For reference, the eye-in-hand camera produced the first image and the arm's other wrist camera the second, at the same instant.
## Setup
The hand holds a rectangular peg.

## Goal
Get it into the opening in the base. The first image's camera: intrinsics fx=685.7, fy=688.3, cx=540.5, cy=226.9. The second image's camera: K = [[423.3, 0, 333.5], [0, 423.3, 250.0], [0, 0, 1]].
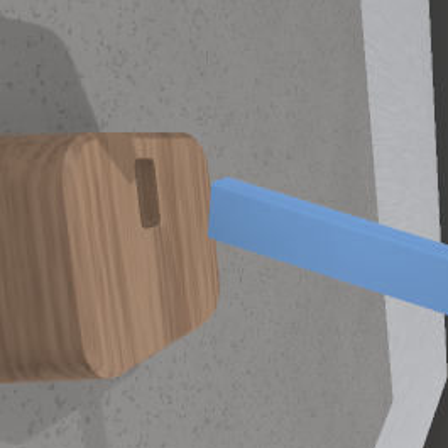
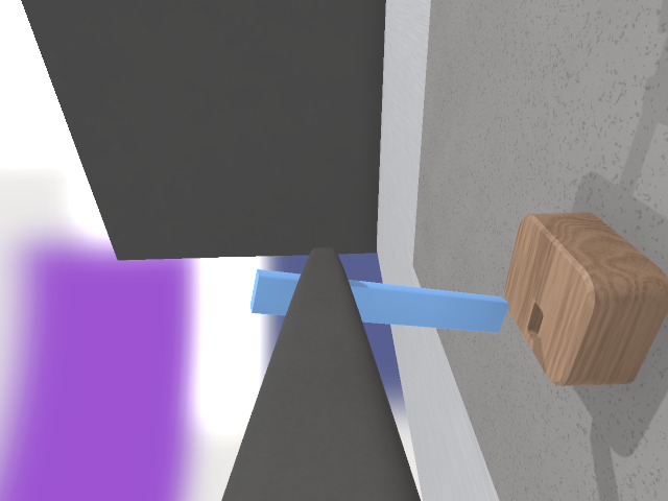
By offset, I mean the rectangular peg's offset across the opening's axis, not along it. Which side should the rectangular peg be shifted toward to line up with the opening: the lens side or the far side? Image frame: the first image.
the lens side

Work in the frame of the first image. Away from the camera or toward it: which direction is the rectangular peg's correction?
Toward the camera.

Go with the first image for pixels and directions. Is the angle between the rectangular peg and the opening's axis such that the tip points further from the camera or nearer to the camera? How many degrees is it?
Further, 10 deg

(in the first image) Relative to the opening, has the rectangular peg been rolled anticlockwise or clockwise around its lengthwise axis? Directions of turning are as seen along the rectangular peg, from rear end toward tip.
Anticlockwise

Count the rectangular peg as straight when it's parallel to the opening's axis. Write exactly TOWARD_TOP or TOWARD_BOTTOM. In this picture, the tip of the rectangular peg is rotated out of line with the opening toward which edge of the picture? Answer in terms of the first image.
TOWARD_TOP

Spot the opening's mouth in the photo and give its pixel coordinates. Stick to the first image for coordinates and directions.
(147, 192)

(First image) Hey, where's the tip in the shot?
(219, 207)

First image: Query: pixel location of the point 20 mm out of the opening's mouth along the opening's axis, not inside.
(249, 189)

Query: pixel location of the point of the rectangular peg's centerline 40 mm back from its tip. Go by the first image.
(402, 265)

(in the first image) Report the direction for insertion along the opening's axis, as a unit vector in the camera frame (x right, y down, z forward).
[-1.00, 0.04, -0.03]

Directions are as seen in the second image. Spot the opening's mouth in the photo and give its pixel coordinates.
(534, 322)

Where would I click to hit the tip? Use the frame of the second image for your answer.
(498, 314)

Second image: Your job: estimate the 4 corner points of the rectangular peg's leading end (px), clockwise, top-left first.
(499, 295), (509, 303), (497, 333), (488, 325)

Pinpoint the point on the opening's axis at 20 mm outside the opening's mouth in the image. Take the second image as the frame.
(479, 324)

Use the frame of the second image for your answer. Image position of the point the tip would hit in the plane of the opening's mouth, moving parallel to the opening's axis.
(536, 313)

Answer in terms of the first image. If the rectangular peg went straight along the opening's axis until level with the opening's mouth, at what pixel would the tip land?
(151, 210)
